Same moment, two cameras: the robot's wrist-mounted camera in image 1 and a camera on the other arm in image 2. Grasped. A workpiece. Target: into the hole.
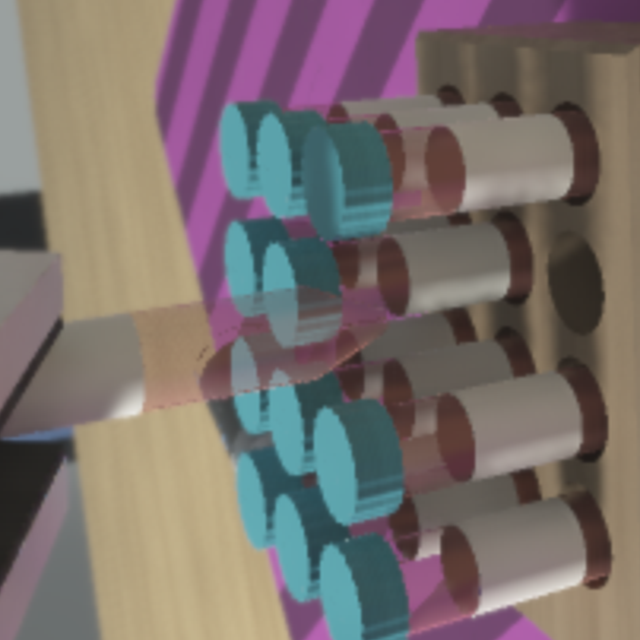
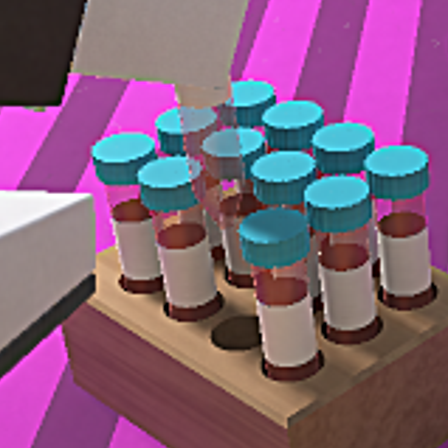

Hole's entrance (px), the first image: x=574, y=282
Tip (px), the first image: x=383, y=319
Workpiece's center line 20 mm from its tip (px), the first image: x=232, y=345
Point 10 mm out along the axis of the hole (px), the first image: x=511, y=293
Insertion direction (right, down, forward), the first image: [0.89, -0.06, 0.45]
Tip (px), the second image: x=225, y=225
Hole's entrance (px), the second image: x=242, y=332
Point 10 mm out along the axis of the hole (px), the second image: x=236, y=297
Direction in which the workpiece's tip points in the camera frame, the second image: [0.02, 0.84, 0.54]
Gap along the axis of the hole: 2.84 cm
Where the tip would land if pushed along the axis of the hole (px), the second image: x=242, y=330
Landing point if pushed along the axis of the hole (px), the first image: x=571, y=286
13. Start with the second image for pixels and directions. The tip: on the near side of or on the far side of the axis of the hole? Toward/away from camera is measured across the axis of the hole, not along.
Far side
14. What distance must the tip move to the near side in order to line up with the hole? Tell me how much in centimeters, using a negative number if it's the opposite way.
+0.11
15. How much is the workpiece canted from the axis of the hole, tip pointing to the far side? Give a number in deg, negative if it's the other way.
0
